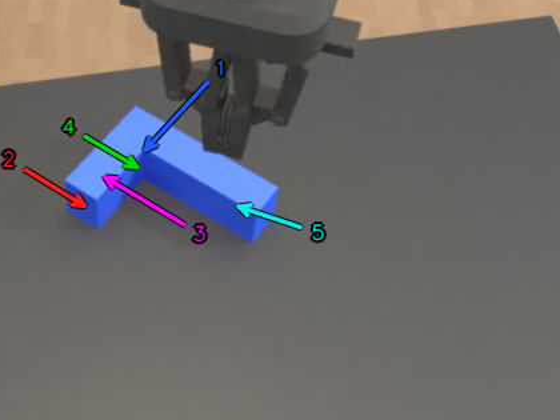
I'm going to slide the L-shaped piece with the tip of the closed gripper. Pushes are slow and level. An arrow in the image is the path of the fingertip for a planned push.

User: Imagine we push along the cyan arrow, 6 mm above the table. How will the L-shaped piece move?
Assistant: It slides along with almost no turn.
